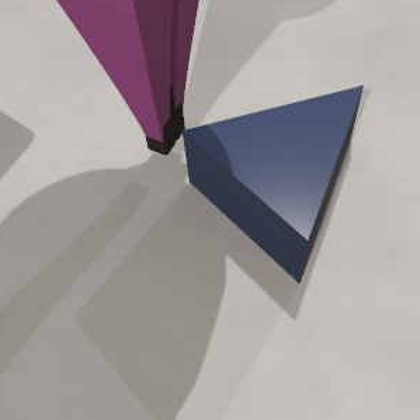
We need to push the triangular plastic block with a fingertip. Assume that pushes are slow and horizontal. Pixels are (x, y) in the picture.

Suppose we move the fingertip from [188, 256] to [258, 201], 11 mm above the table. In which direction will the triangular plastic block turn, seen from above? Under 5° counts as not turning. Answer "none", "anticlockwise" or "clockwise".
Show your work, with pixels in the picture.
In the picture, it goes mostly right.
The center of mass is at [283, 173]. Projected to the push's height, it's at [282, 181].
The push's line passes through the center of mass.
Pushing right, through the center of mass, slides it with almost no turn.
Answer: none
